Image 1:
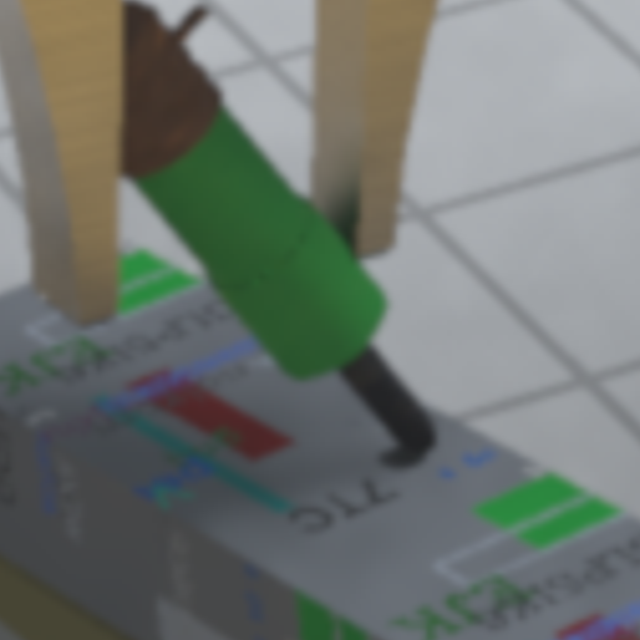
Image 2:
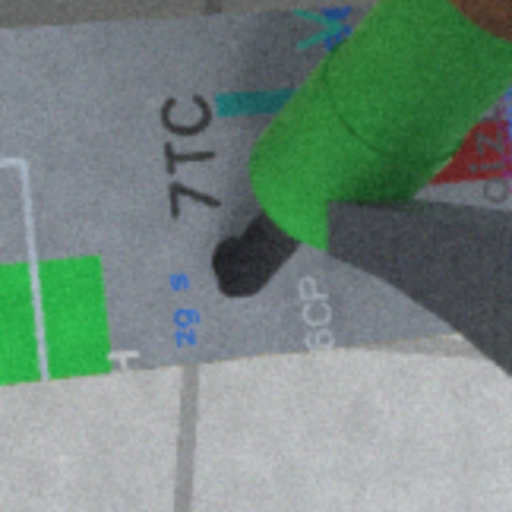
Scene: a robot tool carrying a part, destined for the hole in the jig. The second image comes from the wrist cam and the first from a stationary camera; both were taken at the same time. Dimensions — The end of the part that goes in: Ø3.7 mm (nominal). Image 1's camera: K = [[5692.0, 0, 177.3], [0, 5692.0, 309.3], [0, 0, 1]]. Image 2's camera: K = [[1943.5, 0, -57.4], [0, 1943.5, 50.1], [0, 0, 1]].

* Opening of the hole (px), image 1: (402, 457)
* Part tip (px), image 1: (427, 446)
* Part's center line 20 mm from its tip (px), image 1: (291, 281)
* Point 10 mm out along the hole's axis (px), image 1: (392, 348)
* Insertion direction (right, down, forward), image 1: [0.10, 0.88, 0.46]
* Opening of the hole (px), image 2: (236, 262)
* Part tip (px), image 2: (228, 287)
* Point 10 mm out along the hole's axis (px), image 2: (291, 259)
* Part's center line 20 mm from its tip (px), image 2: (359, 138)
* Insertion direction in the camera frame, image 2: [-0.24, 0.13, 0.96]
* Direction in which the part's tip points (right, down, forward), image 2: [-0.33, 0.58, 0.74]
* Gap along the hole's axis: 0.8 mm
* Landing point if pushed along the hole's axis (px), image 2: (224, 287)
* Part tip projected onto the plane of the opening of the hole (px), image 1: (428, 454)
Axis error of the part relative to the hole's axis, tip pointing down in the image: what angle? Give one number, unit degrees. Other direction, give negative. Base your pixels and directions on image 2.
28
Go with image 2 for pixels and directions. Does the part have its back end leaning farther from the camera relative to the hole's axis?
Yes
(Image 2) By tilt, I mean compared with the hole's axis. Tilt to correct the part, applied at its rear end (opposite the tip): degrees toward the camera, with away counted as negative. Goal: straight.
10°
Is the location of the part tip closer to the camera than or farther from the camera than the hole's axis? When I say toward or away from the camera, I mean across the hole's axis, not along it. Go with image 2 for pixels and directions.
Closer
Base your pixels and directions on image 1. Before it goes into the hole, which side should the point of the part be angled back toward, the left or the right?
It should be angled back toward the left.
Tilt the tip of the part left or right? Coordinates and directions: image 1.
Left
